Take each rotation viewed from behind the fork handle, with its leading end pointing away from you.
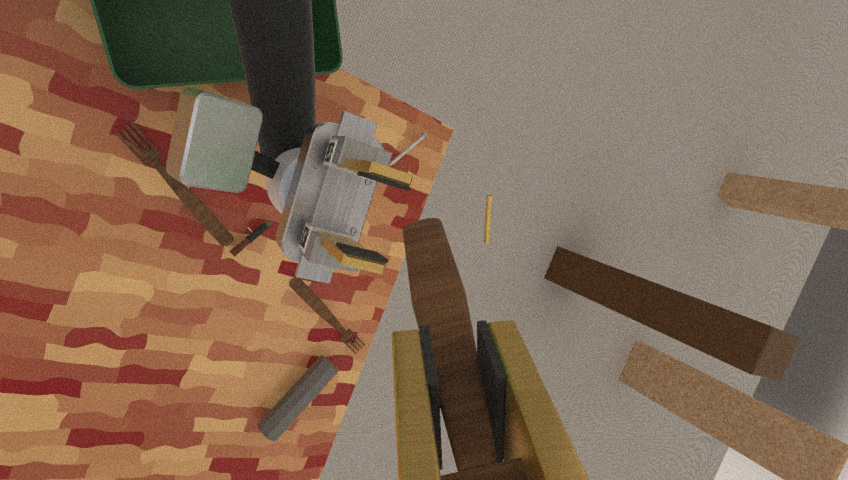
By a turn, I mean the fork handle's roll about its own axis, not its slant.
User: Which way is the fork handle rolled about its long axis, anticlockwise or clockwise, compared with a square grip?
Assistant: Anticlockwise
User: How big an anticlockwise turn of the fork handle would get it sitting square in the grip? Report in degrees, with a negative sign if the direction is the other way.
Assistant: -9.0
